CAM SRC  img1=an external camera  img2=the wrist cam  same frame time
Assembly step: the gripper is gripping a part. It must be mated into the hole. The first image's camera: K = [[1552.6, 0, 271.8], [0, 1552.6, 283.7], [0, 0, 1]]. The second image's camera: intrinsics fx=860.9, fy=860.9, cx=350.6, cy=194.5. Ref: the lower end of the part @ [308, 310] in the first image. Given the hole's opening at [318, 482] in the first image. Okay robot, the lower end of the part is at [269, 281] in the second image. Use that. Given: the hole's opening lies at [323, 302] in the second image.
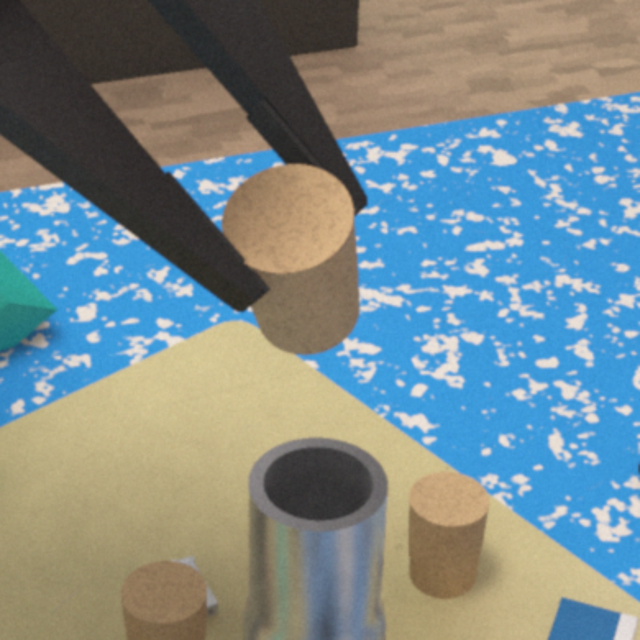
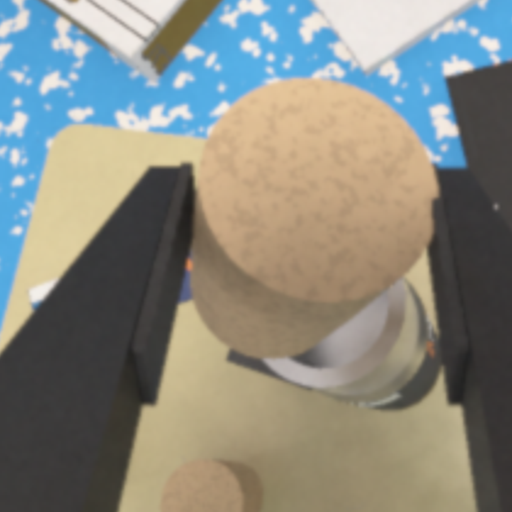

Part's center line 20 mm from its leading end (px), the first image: [296, 256]
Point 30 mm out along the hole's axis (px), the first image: [320, 376]
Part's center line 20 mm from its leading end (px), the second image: [297, 230]
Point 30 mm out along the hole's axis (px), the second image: [291, 275]
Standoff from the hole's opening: 46.0 mm
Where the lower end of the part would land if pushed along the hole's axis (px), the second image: [326, 321]
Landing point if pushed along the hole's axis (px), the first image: [304, 476]

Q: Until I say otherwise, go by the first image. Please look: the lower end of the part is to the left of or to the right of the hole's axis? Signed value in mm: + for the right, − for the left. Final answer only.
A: -3.0

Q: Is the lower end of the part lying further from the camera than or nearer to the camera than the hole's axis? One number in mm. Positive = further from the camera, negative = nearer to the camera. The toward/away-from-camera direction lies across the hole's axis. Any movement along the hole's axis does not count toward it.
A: +1.9

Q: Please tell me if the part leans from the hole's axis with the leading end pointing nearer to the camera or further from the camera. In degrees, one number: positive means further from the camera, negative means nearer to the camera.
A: +23

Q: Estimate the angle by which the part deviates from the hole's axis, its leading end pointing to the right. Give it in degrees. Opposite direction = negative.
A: +7

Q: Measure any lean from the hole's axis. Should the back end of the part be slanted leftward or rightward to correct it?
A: It should be slanted rightward.

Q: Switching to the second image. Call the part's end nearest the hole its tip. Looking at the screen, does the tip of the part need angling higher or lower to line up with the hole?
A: Higher
